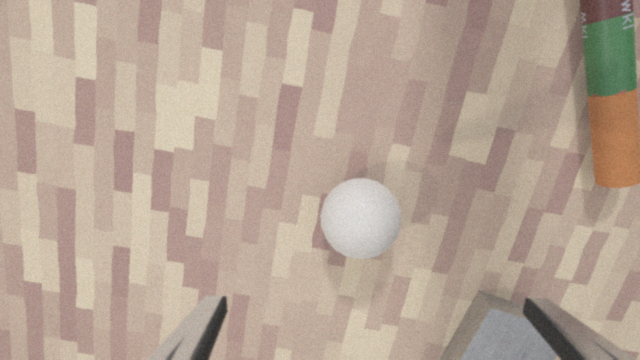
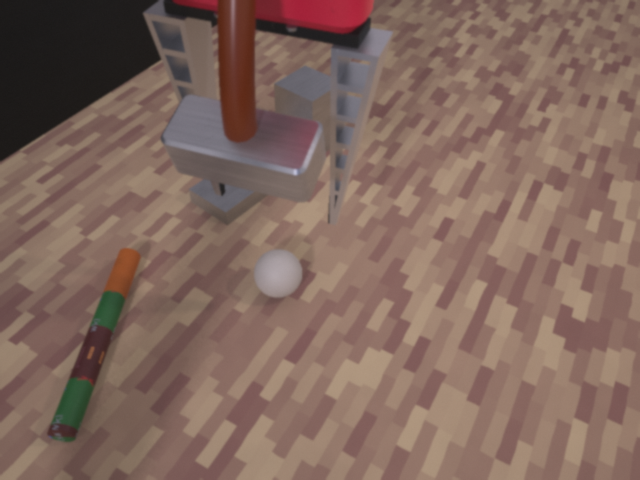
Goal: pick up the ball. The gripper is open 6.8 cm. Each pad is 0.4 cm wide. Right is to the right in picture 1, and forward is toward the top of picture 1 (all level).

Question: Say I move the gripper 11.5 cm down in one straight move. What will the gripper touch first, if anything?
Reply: The table
